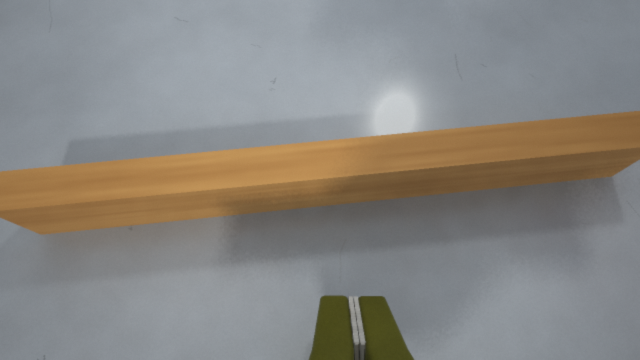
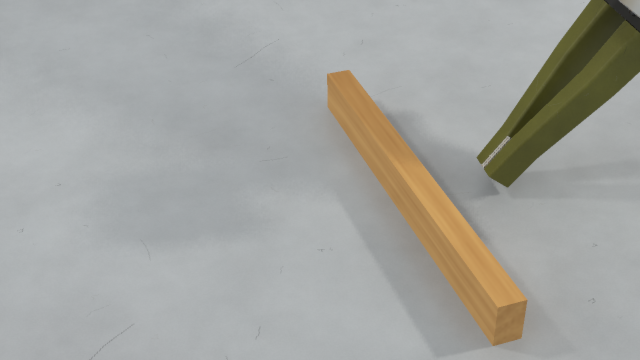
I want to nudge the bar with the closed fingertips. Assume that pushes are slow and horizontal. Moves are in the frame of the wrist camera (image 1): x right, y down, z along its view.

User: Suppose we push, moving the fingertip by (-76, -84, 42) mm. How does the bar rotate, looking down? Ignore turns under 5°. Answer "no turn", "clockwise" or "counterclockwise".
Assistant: clockwise
